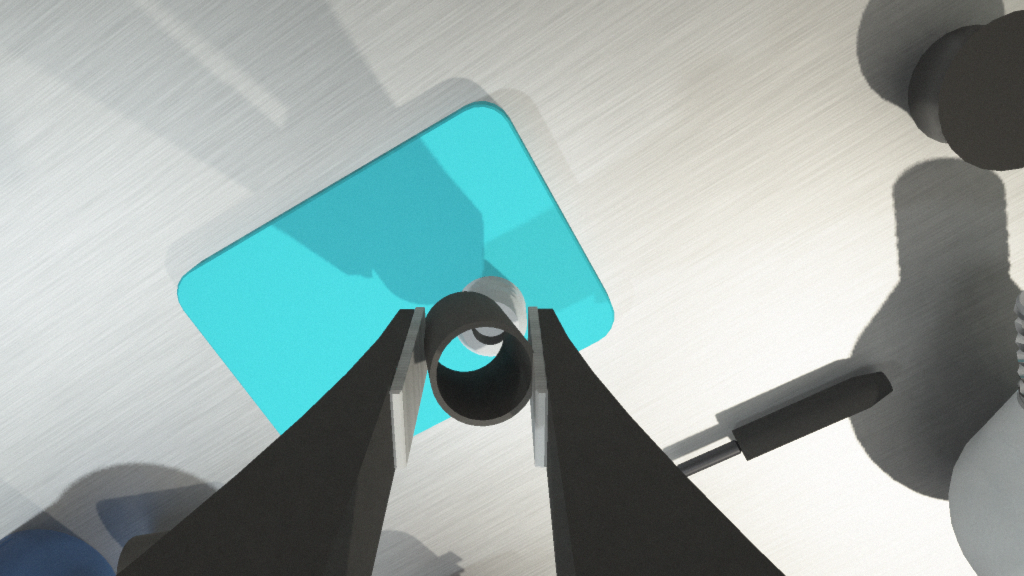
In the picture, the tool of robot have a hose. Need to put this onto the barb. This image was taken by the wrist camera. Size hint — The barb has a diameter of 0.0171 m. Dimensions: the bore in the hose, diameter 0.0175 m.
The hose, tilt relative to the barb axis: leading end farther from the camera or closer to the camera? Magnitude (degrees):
11° farther
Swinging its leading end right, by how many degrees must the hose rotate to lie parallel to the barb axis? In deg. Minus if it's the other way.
8
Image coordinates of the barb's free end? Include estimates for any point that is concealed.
(490,328)
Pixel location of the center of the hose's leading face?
(465,334)
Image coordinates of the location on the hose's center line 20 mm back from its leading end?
(475,355)
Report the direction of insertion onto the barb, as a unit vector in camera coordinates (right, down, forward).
[-0.01, -0.34, 0.94]
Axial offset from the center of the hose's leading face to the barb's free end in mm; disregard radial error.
3.6 mm
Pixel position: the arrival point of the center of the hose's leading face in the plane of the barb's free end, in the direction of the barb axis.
(466,327)
